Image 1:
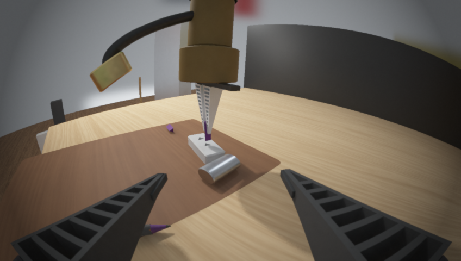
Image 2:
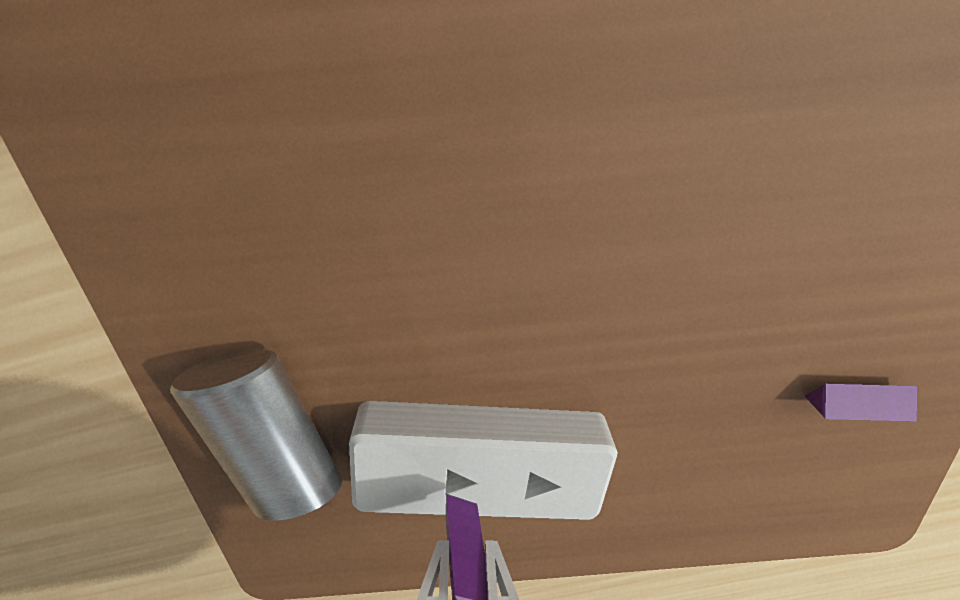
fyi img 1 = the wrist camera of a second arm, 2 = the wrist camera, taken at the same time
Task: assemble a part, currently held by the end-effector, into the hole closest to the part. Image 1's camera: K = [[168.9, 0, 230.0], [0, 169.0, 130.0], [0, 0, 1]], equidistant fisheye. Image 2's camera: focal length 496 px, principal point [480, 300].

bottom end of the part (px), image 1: [207, 140]
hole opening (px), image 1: [207, 144]
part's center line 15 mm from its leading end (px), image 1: [206, 130]
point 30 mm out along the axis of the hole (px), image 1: [207, 125]
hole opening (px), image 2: [456, 483]
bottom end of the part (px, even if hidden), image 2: [456, 503]
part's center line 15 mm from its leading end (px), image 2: [461, 553]
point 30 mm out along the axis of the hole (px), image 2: [455, 583]
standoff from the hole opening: 7.1 mm
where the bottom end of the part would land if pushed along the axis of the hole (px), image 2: [456, 483]
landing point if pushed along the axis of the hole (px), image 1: [207, 144]
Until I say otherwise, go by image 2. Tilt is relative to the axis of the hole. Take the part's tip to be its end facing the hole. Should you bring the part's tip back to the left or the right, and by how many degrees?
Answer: The right, 6°
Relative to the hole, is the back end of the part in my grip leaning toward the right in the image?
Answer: Yes
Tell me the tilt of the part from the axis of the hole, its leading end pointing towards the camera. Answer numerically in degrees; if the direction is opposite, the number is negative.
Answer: 0
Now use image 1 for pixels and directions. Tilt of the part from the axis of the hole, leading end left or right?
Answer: right
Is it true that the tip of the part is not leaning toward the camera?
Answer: No
